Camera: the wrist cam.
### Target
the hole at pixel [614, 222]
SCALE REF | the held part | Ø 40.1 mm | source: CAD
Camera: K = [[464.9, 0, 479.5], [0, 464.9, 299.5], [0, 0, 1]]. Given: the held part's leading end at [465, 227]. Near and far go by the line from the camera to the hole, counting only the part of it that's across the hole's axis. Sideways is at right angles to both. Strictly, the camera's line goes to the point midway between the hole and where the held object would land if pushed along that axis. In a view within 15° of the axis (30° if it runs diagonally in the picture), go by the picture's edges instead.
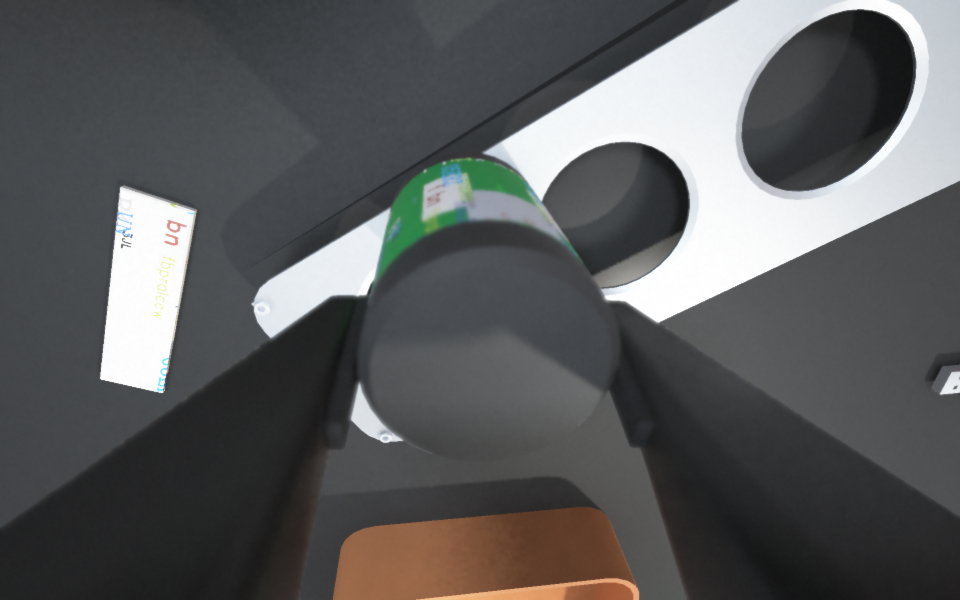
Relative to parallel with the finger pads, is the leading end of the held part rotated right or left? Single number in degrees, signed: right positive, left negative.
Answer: -2
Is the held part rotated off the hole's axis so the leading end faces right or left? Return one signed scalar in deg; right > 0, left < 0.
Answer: -2
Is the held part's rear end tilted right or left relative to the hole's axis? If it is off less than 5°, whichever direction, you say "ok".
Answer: ok
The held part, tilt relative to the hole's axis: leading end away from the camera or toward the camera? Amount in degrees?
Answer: 1° toward
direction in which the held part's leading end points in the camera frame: [-0.09, -0.49, 0.87]
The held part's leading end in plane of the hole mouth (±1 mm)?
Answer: yes
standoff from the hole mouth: 0.9 mm
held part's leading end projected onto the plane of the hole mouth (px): [465, 225]
